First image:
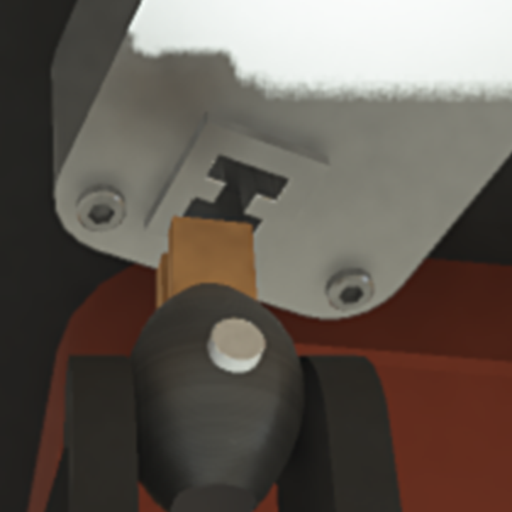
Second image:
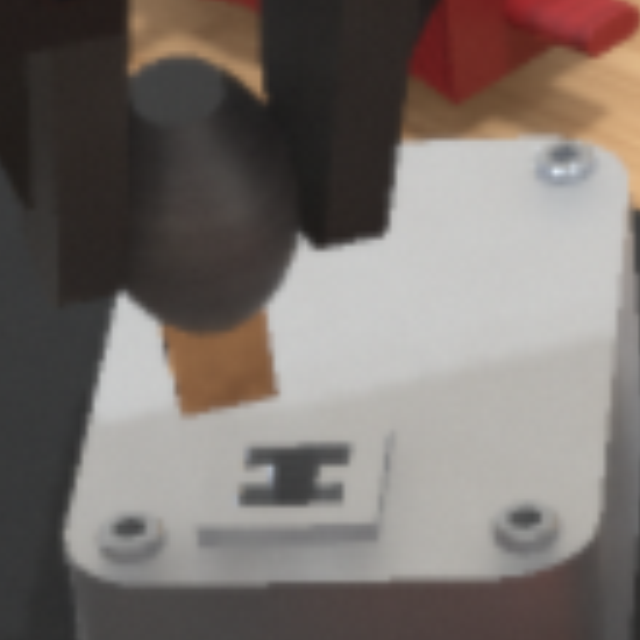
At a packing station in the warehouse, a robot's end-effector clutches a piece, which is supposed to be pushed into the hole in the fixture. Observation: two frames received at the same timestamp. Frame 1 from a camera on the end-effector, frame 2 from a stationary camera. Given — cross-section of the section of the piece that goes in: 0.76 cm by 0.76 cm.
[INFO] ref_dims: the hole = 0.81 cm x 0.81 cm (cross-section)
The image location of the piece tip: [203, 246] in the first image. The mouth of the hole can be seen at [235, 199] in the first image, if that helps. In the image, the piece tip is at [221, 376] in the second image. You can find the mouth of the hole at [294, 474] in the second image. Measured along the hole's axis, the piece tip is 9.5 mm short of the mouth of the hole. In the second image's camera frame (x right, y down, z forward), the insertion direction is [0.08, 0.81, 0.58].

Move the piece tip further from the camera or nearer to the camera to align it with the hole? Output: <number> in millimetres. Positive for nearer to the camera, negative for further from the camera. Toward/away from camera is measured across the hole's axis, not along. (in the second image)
+0.5
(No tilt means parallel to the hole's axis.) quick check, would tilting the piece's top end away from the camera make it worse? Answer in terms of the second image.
no
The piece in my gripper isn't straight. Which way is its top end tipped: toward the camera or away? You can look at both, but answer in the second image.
Toward the camera.
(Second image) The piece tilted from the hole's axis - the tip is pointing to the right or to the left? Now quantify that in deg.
1° right
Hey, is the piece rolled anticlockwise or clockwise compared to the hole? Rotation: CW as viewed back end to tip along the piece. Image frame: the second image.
anticlockwise
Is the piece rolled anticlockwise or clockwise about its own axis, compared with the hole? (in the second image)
anticlockwise
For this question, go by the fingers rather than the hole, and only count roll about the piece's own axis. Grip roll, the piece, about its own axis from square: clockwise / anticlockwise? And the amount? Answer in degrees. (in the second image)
5° clockwise
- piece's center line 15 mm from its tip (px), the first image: [207, 371]
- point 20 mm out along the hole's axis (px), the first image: [262, 330]
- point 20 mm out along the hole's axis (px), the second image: [268, 255]
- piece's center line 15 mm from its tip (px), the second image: [198, 231]
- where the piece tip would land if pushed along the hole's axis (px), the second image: [234, 477]
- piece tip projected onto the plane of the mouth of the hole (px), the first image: [193, 188]
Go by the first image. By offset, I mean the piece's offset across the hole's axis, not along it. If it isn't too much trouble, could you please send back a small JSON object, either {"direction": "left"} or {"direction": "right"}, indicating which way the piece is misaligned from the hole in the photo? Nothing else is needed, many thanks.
{"direction": "left"}
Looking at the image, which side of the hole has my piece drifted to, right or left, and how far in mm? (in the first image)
Left, 3.9 mm
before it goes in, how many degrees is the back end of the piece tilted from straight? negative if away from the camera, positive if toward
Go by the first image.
-9°
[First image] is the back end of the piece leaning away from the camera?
yes
